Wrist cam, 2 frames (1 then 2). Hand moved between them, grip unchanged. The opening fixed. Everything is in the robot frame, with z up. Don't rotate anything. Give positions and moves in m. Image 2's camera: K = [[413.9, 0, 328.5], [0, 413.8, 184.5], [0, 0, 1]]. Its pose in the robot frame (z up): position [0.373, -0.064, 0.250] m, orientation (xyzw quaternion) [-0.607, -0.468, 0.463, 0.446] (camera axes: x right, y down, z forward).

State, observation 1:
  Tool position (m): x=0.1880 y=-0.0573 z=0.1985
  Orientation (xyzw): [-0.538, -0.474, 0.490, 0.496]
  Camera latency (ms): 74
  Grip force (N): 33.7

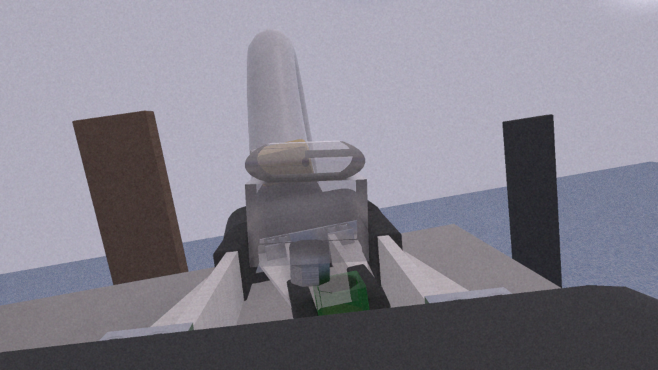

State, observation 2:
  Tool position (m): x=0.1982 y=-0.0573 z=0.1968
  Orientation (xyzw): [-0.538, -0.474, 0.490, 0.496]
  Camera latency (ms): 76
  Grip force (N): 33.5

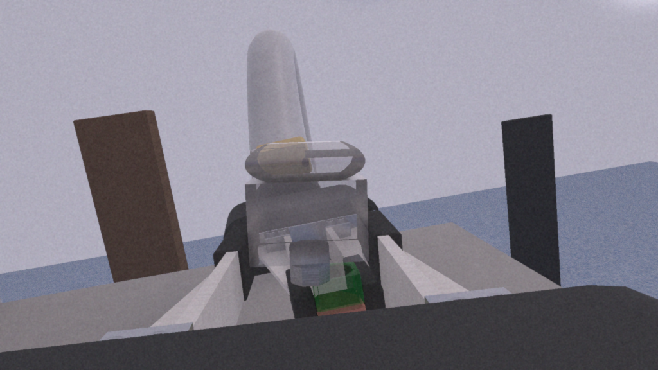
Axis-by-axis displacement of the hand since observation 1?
x=0.0102 y=0.0000 z=-0.0017
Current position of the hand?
x=0.1982 y=-0.0573 z=0.1968
